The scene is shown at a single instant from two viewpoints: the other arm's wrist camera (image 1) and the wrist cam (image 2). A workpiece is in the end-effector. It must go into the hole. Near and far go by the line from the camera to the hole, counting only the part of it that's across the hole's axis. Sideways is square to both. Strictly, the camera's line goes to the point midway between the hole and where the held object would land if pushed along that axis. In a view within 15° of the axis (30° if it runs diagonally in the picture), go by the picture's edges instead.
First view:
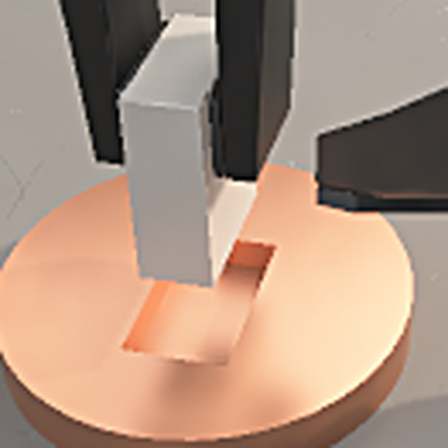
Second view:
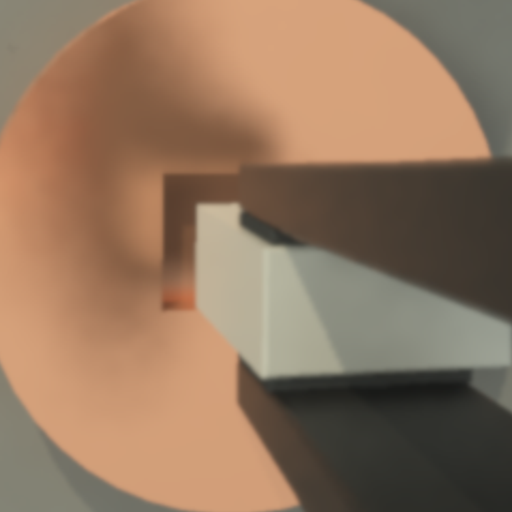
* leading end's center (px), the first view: [200, 235]
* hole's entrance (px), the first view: [202, 295]
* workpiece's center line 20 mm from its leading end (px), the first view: [193, 147]
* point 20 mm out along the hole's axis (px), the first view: [195, 213]
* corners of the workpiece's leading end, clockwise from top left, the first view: [190, 186], [254, 195], [212, 288], [142, 277]
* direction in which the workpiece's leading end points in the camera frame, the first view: [0.01, 0.81, 0.58]
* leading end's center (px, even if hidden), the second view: [296, 252]
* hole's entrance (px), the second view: [276, 239]
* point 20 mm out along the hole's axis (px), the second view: [314, 262]
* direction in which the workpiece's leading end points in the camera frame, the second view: [-0.23, -0.01, 0.97]
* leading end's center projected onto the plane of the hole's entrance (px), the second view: [270, 237]
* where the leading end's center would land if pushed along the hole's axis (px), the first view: [205, 292]

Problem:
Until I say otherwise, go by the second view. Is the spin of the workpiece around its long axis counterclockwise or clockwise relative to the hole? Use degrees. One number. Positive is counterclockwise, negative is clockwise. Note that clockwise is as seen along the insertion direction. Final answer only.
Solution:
0.0

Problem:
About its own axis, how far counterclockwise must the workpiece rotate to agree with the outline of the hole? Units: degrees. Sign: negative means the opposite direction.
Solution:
0.0

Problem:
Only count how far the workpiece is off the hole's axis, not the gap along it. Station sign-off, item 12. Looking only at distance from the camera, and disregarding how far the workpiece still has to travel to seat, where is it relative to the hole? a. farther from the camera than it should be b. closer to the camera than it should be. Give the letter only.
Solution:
b

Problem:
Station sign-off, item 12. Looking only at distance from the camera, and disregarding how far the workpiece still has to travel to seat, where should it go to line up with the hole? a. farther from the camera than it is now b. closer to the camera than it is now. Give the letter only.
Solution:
a
